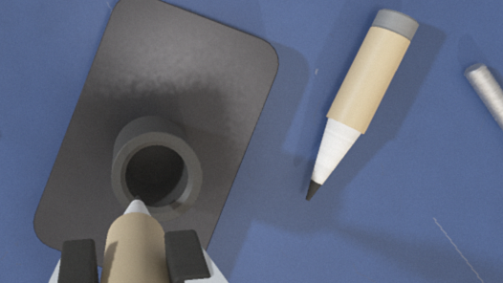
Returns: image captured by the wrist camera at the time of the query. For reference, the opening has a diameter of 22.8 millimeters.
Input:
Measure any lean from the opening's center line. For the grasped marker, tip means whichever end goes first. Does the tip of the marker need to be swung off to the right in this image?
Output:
No.
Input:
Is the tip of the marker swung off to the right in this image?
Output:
Yes.
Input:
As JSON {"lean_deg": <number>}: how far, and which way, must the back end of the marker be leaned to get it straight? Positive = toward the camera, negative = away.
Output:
{"lean_deg": 2}
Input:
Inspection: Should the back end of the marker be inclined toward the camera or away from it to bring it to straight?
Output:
The back end should be inclined 2° toward the camera.
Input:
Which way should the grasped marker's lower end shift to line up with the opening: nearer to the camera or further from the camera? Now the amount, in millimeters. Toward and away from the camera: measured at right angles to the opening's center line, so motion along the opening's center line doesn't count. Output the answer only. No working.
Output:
Nearer, 4.5 mm
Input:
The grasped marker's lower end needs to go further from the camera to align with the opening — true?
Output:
No
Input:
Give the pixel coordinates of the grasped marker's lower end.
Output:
(137, 197)
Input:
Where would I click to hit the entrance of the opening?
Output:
(156, 177)
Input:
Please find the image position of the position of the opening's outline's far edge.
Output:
(161, 208)
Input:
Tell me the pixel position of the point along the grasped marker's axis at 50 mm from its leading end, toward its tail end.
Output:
(135, 262)
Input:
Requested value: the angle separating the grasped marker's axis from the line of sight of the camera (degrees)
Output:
19 degrees
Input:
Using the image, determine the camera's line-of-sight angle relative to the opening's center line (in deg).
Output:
15 degrees
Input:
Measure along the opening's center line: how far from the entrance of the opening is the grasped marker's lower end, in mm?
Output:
6.3 mm
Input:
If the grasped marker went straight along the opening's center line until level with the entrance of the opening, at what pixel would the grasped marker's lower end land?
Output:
(137, 192)
